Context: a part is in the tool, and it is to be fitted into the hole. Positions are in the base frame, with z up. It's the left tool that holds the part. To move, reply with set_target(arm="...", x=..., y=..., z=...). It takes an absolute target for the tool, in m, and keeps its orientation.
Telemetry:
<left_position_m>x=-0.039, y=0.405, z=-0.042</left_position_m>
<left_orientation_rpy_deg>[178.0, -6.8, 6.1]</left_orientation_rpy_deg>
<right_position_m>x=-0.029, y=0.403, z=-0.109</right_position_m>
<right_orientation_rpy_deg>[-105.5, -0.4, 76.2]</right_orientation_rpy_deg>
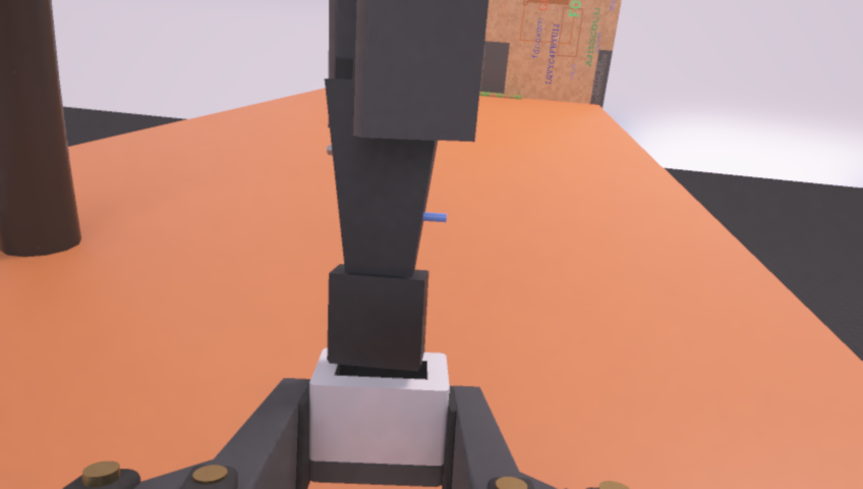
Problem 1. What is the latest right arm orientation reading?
[-105.5, -0.4, 76.2]
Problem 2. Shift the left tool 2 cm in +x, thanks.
set_target(arm="left", x=-0.019, y=0.405, z=-0.042)
